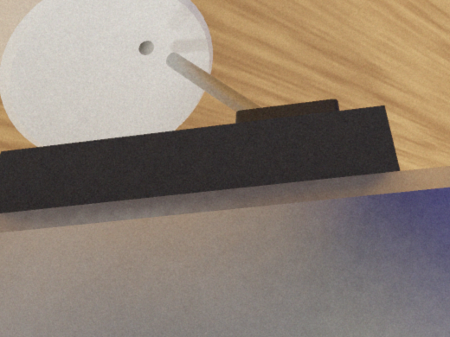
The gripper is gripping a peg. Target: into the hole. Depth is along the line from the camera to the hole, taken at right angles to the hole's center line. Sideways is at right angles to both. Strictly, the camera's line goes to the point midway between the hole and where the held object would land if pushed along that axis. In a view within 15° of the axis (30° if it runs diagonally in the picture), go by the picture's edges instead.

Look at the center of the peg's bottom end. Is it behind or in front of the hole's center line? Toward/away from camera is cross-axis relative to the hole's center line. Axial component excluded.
behind
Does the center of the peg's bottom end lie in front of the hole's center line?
no
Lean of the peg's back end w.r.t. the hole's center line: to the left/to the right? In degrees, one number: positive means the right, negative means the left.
13.0
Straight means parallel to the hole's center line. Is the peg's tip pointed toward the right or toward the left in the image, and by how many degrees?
Toward the left, 13.0°
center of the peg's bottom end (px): (172, 59)
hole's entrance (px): (146, 48)
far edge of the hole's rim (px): (150, 53)
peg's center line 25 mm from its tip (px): (235, 101)
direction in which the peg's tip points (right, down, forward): [-0.66, -0.44, 0.61]
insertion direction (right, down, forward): [-0.47, -0.54, 0.69]
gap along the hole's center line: 8 mm
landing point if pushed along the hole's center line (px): (161, 45)
